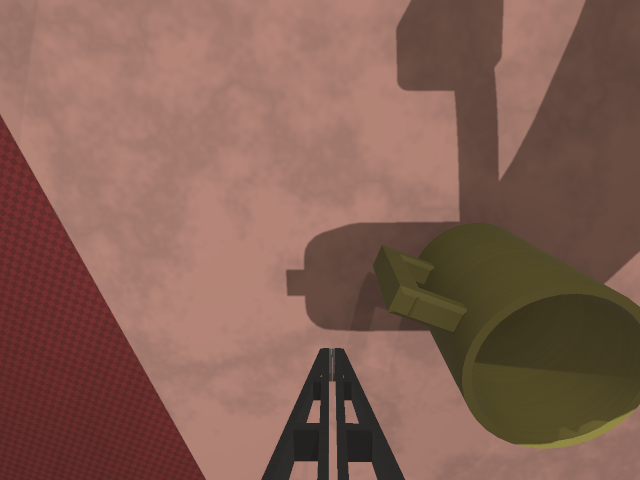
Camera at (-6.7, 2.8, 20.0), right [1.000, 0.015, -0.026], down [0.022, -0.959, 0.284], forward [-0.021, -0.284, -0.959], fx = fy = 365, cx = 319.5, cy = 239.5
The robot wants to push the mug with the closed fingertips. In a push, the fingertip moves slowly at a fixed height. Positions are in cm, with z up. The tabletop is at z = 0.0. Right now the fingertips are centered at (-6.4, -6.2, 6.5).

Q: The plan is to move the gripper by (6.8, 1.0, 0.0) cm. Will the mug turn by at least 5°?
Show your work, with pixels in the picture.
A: The push goes from (331, 352) to (497, 336).
In the picture, it goes mostly right.
The center of mass is at (487, 305). Projected to the push's height, it's at (515, 336).
The push's line passes through the center of mass.
Pushing right, through the center of mass, slides it with almost no turn.
Answer: No.

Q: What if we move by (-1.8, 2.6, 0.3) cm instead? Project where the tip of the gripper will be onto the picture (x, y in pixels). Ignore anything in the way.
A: (289, 297)
